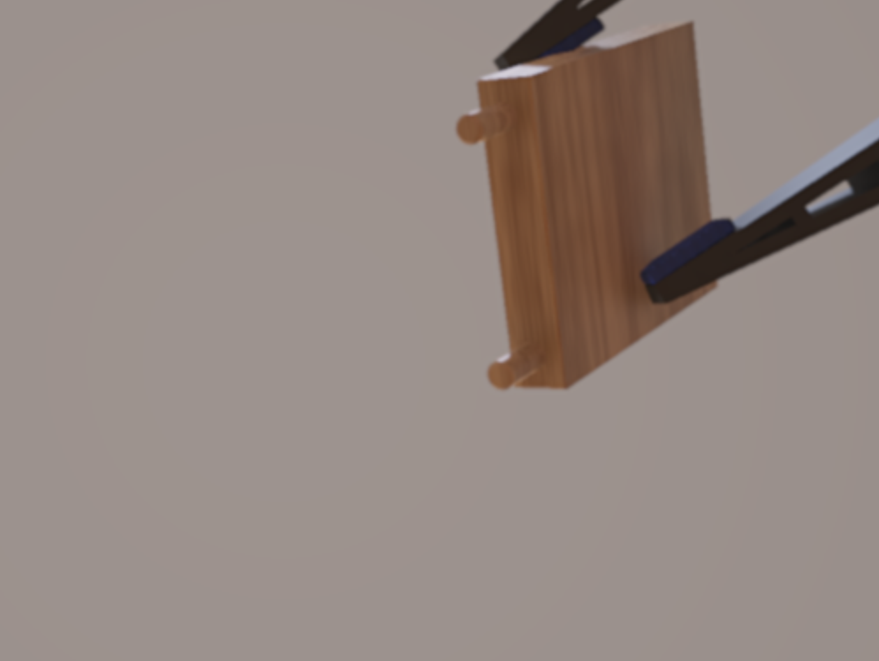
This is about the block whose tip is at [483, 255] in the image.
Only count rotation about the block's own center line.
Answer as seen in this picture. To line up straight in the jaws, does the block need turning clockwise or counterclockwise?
Counterclockwise
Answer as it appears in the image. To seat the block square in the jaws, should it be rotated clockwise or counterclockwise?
Counterclockwise
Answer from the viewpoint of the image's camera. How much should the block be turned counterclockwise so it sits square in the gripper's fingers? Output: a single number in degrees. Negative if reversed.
26.0
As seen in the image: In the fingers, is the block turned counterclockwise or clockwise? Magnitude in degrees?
26.0° clockwise
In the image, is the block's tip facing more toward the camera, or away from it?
Toward
